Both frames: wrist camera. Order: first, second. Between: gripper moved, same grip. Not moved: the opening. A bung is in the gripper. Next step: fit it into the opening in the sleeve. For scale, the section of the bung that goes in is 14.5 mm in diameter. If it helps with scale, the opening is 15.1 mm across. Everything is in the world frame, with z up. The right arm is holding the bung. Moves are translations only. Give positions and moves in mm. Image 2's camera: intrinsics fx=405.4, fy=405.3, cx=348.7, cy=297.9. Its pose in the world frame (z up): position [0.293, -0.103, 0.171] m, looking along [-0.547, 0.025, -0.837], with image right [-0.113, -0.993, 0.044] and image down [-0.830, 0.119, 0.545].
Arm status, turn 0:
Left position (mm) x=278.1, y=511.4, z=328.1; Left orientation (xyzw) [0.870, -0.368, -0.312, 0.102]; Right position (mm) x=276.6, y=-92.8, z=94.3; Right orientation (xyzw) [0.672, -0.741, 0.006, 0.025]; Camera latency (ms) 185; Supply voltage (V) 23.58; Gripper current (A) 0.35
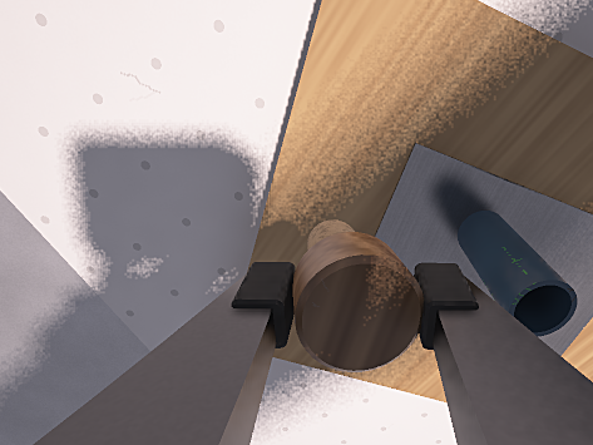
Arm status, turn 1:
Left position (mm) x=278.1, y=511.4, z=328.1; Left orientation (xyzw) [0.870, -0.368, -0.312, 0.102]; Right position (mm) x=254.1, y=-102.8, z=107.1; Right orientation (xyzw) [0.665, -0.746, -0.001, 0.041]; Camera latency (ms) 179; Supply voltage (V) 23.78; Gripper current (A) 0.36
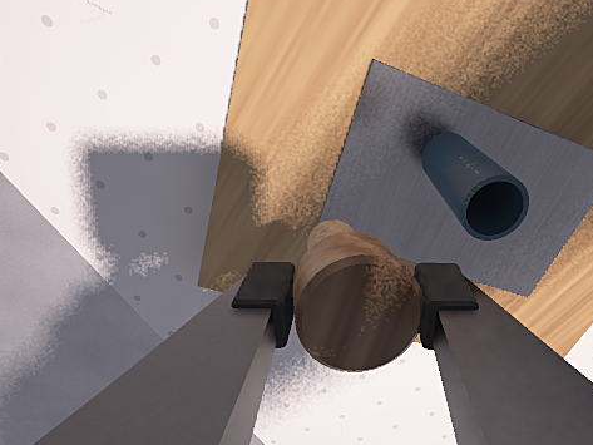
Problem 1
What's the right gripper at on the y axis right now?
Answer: -102.8 mm
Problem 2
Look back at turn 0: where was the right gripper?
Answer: x=276.6, y=-92.8, z=94.3
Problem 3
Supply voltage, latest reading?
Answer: 23.78 V
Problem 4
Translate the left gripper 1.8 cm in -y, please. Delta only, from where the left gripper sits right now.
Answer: x=0.0, y=-18.0, z=0.0
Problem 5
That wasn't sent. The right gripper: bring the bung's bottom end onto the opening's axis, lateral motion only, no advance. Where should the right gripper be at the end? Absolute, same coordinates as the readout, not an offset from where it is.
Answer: x=251.9, y=-146.0, z=107.1
